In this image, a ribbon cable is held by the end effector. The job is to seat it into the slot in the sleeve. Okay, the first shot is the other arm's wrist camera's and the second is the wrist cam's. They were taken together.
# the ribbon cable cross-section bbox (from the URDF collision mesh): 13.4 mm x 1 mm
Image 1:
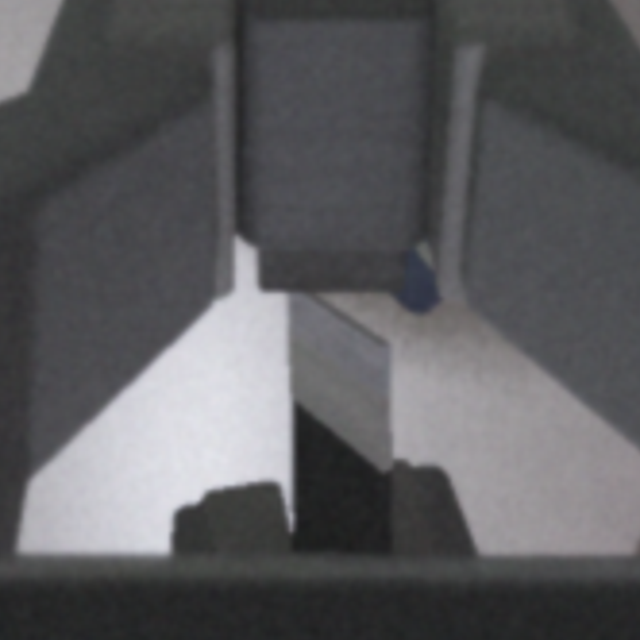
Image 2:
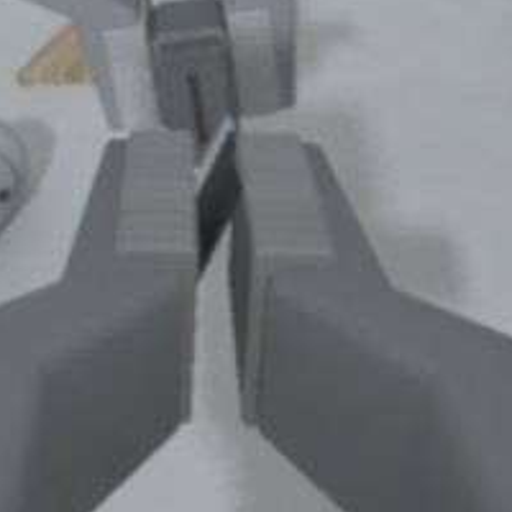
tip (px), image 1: [335, 312]
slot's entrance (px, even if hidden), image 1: [321, 192]
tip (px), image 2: [210, 152]
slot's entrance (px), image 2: [198, 110]
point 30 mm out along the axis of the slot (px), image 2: [204, 213]
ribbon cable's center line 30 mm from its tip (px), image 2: [214, 218]
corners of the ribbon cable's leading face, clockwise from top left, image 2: [225, 113], [231, 116], [195, 189], [189, 187]
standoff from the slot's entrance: 12.8 mm
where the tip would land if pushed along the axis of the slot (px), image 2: [207, 114]
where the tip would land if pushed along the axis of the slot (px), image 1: [338, 185]
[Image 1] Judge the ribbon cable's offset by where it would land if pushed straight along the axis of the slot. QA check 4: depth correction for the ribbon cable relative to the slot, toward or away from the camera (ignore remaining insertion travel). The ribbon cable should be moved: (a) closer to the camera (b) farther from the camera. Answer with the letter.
a
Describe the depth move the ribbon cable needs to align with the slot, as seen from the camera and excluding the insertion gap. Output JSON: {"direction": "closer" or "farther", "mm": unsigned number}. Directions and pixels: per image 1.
{"direction": "closer", "mm": 1.0}
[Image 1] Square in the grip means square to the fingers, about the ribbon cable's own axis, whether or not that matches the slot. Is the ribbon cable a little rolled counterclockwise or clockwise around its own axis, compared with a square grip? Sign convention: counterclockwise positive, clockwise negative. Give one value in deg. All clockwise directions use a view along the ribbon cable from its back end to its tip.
-24
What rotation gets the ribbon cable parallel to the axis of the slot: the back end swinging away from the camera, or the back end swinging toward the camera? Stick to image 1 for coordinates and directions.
away
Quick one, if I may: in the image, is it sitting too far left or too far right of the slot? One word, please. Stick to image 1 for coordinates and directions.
right
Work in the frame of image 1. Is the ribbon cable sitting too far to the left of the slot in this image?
No
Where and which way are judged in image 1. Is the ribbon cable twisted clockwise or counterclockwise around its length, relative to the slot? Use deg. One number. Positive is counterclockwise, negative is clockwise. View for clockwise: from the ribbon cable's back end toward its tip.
-34
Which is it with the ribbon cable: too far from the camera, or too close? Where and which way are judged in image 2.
Too far from the camera, 0.8 mm.
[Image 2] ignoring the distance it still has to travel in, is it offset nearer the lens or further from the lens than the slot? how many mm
further from the lens, 0.8 mm
